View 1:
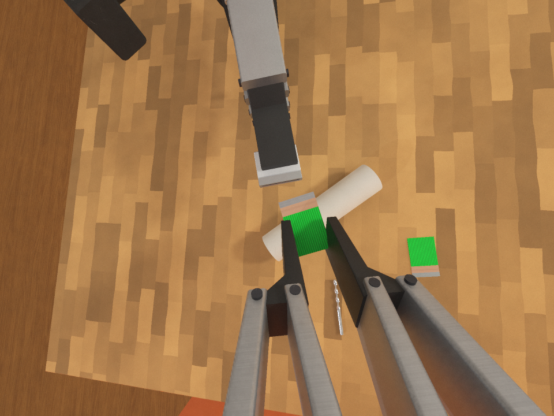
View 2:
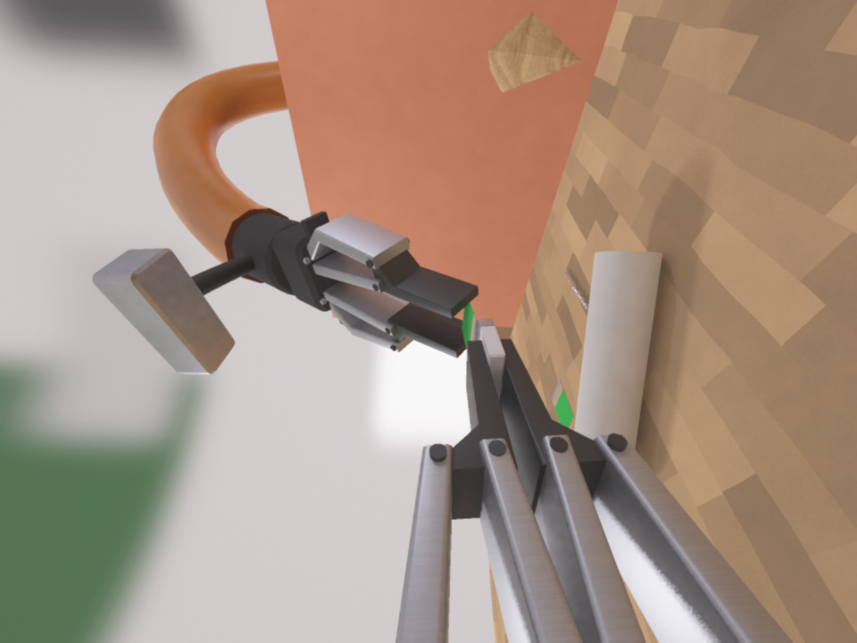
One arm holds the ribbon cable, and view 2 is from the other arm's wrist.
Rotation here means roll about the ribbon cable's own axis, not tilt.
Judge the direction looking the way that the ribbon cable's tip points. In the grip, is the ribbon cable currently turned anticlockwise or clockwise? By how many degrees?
Anticlockwise, 12 degrees

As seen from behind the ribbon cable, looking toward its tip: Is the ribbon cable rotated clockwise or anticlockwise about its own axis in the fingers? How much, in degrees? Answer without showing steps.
Anticlockwise, 12 degrees

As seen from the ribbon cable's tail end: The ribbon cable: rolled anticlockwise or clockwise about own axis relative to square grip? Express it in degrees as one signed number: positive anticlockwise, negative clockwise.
+12

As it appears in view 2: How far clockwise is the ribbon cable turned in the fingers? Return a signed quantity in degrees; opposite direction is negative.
+12
